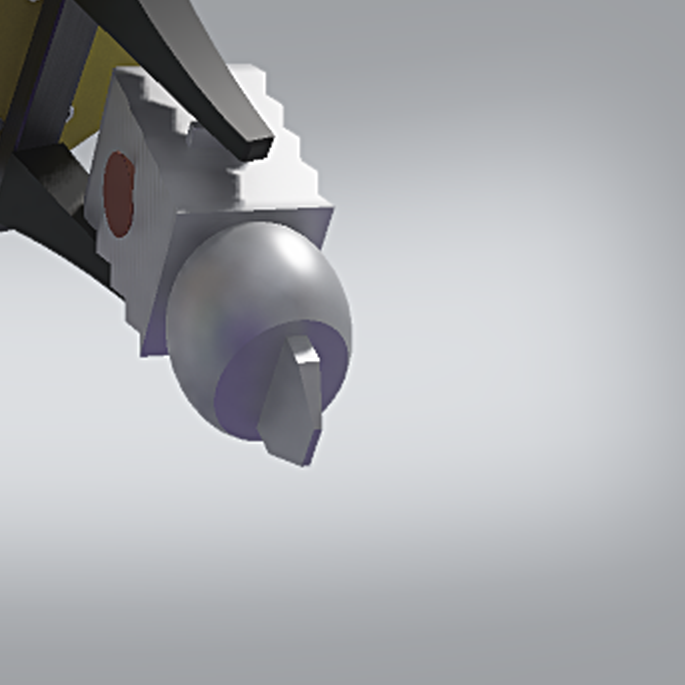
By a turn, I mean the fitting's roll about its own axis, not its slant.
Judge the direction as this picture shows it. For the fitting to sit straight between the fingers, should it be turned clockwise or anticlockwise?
Clockwise
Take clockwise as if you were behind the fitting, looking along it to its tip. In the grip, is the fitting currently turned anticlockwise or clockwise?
Clockwise
